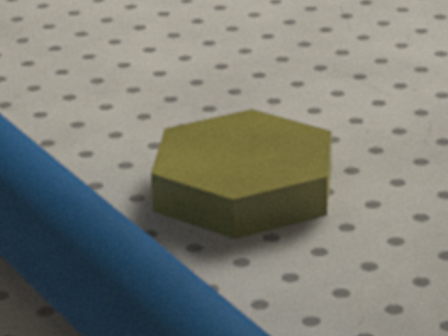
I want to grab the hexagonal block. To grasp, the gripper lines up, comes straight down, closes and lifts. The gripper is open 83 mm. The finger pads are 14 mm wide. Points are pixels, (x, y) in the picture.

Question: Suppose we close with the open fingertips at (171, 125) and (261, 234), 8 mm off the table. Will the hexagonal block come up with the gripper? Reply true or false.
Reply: true
